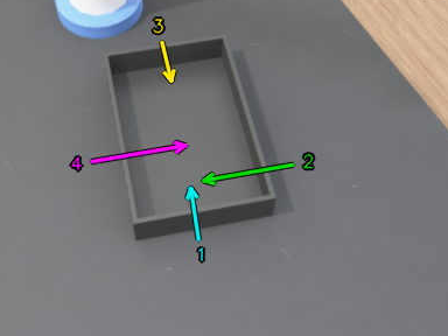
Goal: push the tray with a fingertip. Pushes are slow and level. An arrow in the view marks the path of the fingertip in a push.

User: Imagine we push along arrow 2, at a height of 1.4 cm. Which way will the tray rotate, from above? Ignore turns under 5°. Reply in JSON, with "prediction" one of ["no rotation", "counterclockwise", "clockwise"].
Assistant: {"prediction": "clockwise"}
